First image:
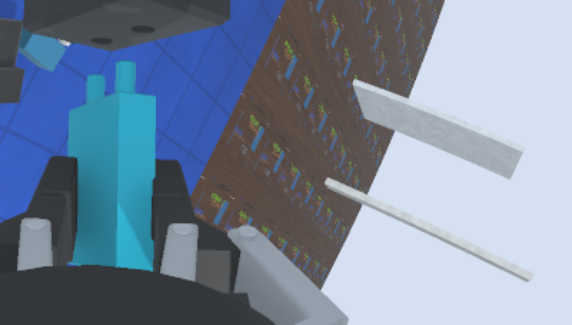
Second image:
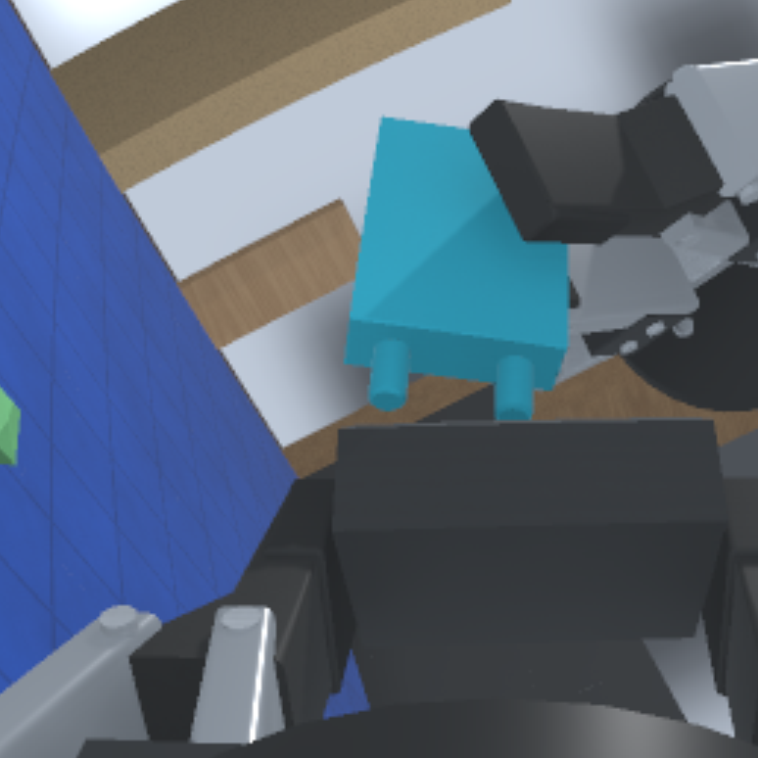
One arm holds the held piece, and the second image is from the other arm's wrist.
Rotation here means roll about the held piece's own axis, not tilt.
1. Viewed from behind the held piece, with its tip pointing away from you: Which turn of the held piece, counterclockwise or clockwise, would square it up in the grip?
counterclockwise
